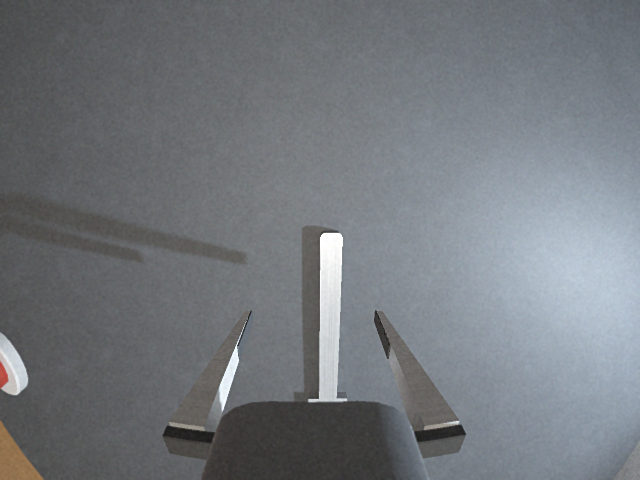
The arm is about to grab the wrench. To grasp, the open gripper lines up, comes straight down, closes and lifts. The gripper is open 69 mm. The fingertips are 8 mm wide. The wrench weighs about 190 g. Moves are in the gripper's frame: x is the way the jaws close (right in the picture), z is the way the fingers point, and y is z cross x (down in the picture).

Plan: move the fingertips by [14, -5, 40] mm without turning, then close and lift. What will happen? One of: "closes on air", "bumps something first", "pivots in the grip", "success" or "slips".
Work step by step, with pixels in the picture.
Open fingertips: [283, 281] and [385, 281]
Their height above the table: 13 mm
Way in: clear.
Between the pads: nothing. They close 5 mm short of it.
Answer: closes on air
